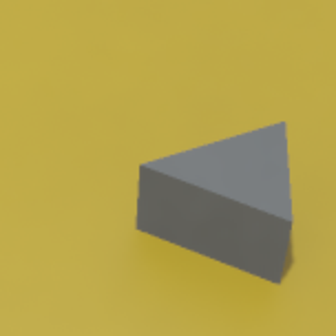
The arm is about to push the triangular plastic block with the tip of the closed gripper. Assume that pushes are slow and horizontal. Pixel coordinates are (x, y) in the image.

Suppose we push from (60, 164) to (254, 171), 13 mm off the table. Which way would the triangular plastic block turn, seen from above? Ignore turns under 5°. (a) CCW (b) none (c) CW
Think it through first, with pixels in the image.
In the image, it goes mostly right.
The center of mass is at (234, 201). Projected to the push's height, it's at (233, 207).
The push's line passes above the center of mass.
Pushing right, above the center of mass, turns it clockwise.
Answer: c
